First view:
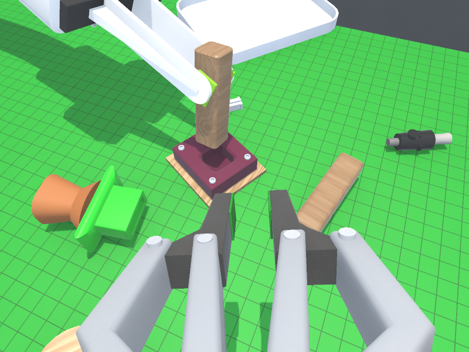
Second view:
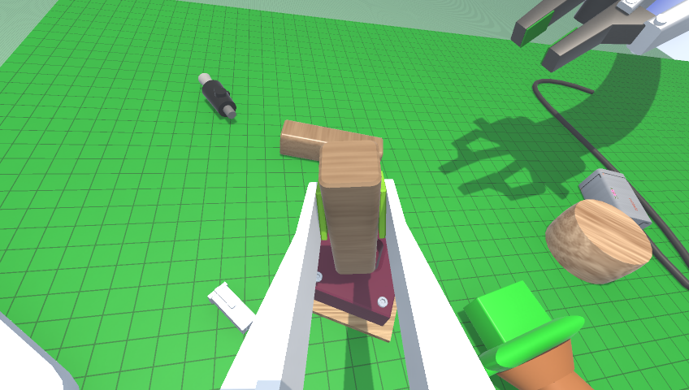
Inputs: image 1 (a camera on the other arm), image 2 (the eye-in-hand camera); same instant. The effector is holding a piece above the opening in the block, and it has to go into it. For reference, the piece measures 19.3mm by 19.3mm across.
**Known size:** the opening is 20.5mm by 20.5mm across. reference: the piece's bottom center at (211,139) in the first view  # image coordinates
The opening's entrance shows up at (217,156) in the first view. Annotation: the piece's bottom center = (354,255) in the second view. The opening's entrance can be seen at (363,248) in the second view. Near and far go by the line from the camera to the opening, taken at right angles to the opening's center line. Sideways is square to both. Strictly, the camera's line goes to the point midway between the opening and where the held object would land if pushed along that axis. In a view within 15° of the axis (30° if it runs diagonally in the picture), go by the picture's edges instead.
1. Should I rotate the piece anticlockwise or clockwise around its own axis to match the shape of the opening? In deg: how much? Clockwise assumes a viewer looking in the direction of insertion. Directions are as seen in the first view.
clockwise, 18 deg
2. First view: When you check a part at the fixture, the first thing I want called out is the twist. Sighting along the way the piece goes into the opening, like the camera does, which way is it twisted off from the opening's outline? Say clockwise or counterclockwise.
counterclockwise
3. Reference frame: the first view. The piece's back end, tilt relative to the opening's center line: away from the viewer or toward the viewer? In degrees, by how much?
away, 13 deg
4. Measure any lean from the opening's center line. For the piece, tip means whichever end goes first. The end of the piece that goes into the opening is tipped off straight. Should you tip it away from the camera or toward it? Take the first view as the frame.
away
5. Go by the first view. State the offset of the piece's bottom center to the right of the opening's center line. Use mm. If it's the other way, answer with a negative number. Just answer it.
-3
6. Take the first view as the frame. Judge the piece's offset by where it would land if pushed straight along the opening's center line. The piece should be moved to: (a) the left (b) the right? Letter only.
b
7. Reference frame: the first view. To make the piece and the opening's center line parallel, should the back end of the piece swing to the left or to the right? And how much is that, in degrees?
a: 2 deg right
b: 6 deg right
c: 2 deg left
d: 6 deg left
d
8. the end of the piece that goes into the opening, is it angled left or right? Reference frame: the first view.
left
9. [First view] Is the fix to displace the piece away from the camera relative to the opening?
No
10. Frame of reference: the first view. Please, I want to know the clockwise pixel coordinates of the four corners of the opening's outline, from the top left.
(198,155), (219,142), (236,157), (215,172)
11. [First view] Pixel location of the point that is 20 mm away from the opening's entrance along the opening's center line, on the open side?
(215,139)
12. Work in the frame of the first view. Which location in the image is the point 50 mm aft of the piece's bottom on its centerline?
(213,78)
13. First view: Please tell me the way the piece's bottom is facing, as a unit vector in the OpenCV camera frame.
[-0.05, 0.73, 0.68]
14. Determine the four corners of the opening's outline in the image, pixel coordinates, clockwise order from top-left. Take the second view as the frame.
(351,226), (385,239), (377,271), (339,257)
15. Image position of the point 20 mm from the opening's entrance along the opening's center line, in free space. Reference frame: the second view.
(372,228)
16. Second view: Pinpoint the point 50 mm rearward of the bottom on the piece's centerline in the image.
(351,198)
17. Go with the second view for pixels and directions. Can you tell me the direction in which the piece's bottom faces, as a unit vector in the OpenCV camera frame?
[0.05, 0.58, 0.81]
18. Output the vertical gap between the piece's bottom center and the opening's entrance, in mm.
8 mm
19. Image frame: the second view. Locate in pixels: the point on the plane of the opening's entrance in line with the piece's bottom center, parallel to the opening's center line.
(351,262)
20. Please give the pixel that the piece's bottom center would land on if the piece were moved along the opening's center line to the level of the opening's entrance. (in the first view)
(212,146)
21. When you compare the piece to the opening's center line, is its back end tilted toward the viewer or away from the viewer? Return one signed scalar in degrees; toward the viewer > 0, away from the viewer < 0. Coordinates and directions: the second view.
8
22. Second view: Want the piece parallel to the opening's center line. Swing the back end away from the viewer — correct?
yes
